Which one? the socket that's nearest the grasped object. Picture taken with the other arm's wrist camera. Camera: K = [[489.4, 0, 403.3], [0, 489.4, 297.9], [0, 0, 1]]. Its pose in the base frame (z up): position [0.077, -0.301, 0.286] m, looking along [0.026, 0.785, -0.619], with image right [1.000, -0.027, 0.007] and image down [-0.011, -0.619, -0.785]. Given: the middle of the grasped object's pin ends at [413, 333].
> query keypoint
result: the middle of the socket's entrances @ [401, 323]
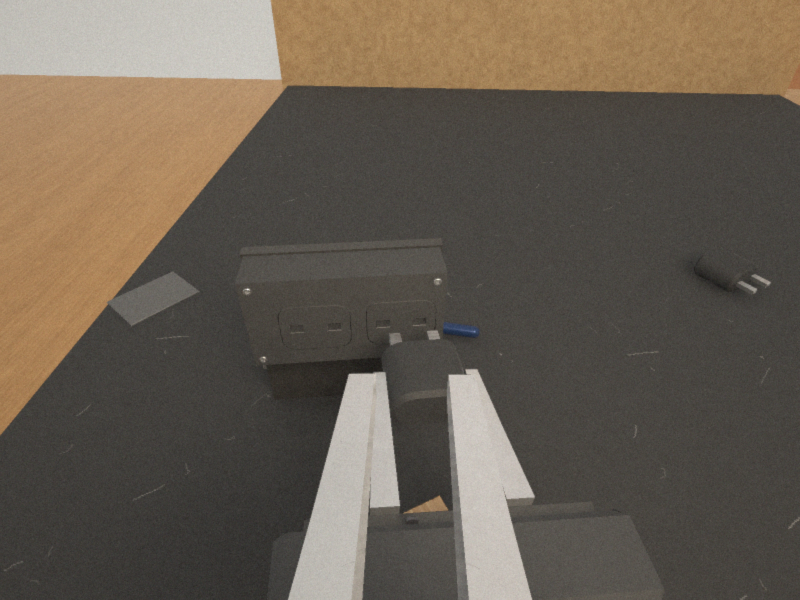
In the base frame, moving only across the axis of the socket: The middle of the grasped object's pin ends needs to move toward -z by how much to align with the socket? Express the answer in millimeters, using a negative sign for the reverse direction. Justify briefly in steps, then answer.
Move to the right ≈ -5.9 mm, along [0.99, 0.07, 0.13]
Move away from the viewer ≈ 1.9 mm, along [0.13, 0.01, -0.99]
z: -5.9 × 0.13 + 1.9 × -0.99 = -2.6 mm
=> 2.6
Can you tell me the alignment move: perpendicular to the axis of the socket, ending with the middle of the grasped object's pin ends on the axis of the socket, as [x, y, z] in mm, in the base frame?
[-5.6, -0.4, -2.6]
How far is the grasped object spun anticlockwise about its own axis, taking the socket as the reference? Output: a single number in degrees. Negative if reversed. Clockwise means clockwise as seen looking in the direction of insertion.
-3
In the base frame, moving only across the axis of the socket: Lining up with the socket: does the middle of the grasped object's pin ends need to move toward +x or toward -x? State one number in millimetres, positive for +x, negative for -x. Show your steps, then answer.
Move to the right ≈ -5.9 mm, along [0.99, 0.07, 0.13]
Move away from the viewer ≈ 1.9 mm, along [0.13, 0.01, -0.99]
x: -5.9 × 0.99 + 1.9 × 0.13 = -5.6 mm
=> -5.6
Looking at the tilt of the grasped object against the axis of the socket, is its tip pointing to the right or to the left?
Left
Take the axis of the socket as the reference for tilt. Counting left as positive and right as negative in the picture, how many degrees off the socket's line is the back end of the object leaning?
-4°
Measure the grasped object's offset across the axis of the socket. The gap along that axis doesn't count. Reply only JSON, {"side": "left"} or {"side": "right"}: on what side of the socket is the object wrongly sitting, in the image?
{"side": "right"}
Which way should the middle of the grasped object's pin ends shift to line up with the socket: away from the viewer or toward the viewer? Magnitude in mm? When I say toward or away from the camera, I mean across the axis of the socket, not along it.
1.9 mm away
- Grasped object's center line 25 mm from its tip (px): [421, 365]
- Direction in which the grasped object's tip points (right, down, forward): [-0.16, -0.62, 0.77]
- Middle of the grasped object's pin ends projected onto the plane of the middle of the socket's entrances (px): [410, 319]
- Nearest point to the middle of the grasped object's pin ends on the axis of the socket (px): [403, 337]
